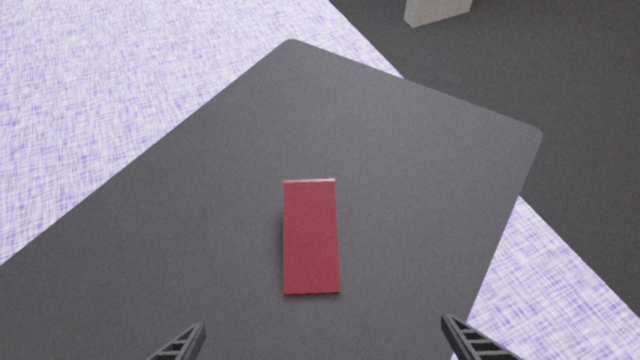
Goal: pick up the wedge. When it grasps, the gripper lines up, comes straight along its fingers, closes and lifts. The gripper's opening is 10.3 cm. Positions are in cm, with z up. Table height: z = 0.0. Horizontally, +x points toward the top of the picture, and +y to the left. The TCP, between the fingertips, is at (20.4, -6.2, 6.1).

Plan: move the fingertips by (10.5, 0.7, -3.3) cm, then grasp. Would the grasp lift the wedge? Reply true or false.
false

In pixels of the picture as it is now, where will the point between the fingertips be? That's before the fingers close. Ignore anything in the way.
(313, 181)

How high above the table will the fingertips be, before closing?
2.7 cm

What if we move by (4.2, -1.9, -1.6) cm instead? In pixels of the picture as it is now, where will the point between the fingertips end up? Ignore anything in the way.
(358, 254)

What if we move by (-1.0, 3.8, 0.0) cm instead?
(234, 351)
